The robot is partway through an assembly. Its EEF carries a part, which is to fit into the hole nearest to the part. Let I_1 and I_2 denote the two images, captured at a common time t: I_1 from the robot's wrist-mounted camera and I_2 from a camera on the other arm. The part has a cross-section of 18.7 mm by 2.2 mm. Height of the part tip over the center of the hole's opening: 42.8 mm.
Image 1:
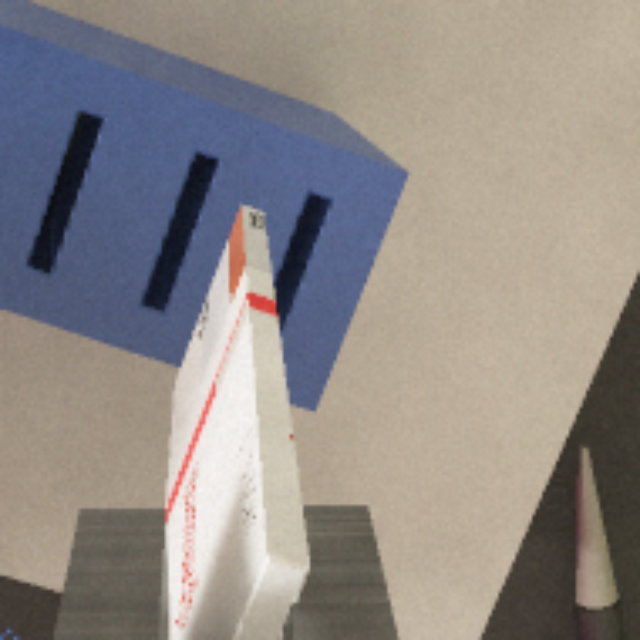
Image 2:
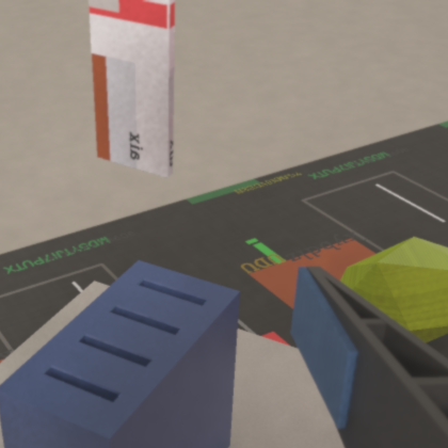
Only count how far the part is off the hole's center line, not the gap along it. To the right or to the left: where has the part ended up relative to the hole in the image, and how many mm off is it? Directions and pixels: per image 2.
To the left, 1.8 mm
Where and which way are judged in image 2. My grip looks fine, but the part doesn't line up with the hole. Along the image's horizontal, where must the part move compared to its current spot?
To the right of it.
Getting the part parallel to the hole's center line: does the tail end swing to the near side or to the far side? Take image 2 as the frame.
Far side
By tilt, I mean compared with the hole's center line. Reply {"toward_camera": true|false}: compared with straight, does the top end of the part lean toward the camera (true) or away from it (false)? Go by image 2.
{"toward_camera": true}
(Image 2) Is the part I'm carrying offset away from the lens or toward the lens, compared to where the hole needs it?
It's offset away from the lens.
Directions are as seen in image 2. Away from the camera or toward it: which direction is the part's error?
Away from the camera.
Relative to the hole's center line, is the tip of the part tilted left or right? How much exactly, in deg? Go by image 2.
0°
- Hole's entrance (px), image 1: [180, 233]
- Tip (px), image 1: [218, 298]
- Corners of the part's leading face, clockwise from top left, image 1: [241, 203], [263, 211], [196, 390], [174, 383]
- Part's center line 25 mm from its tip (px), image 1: [219, 372]
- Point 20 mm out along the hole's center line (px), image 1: [193, 269]
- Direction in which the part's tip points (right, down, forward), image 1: [-0.01, -0.32, 0.95]
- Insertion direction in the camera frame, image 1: [-0.10, -0.30, 0.95]
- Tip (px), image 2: [134, 165]
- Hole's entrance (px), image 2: [144, 319]
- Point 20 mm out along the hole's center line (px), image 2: [143, 252]
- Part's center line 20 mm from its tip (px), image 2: [132, 84]
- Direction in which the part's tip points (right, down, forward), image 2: [0.05, 0.77, 0.64]
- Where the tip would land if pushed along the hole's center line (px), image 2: [137, 317]
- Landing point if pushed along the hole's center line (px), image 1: [184, 217]
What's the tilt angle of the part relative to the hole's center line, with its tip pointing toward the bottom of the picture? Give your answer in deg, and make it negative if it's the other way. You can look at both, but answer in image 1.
-1
